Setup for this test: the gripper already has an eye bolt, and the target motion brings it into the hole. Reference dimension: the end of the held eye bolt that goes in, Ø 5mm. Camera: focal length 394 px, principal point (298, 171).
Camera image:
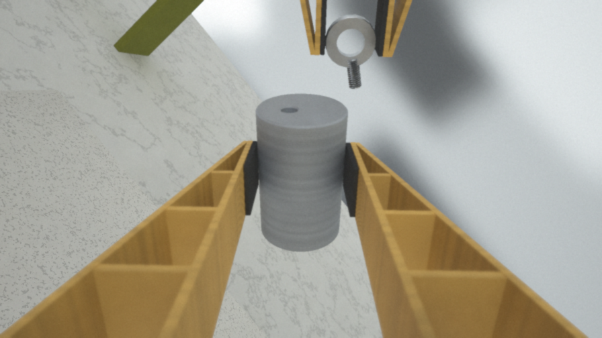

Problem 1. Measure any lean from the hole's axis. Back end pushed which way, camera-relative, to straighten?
Away from the camera.

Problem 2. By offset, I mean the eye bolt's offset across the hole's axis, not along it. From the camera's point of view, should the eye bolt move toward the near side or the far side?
Toward the near side.

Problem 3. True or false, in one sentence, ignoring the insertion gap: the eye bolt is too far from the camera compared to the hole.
True, it is too far from the camera.

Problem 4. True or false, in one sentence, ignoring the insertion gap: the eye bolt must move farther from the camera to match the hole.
False, it must not move farther from the camera.

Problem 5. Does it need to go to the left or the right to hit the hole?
left

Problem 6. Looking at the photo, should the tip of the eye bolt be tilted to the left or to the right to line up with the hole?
To the left.
